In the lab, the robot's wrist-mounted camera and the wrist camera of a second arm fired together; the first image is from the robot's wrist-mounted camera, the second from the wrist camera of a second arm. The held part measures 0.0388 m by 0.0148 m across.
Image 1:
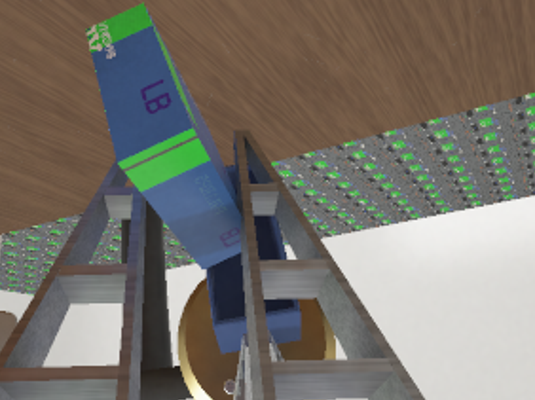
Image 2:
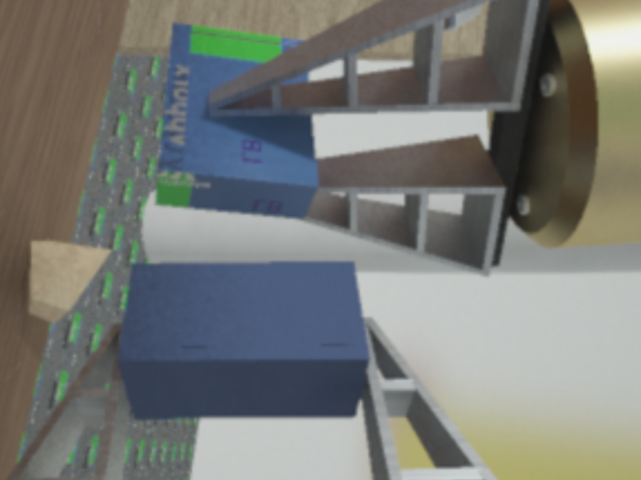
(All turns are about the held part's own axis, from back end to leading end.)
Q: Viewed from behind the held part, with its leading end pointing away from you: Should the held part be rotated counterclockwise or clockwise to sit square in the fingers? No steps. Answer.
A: Clockwise
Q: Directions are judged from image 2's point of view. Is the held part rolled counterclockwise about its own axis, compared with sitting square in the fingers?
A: No
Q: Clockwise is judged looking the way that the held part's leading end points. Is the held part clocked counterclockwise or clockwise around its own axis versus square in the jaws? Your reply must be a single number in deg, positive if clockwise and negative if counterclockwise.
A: -16.7
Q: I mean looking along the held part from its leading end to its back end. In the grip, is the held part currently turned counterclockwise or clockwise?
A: Clockwise
